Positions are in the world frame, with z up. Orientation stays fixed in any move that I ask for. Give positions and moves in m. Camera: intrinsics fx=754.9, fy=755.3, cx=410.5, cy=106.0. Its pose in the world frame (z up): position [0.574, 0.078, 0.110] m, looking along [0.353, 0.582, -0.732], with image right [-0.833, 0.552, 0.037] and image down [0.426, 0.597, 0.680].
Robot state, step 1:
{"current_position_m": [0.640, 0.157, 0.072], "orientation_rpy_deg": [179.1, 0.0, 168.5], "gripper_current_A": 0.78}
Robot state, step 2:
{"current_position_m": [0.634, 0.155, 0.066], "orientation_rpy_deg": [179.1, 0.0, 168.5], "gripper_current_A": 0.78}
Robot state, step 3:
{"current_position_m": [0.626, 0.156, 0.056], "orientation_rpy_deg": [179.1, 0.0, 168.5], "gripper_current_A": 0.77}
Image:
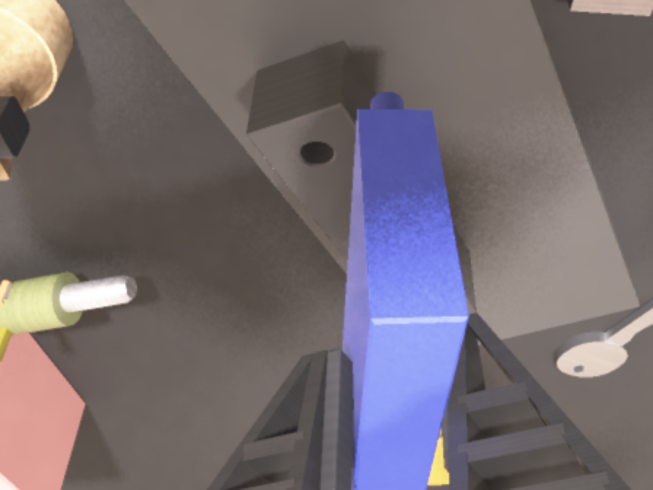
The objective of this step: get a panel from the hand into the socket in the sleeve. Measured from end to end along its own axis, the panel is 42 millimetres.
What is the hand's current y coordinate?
0.156

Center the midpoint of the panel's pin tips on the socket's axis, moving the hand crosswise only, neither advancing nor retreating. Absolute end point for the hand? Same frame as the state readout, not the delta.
[0.631, 0.164, 0.056]

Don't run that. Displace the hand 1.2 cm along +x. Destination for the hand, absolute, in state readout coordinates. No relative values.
[0.638, 0.156, 0.056]
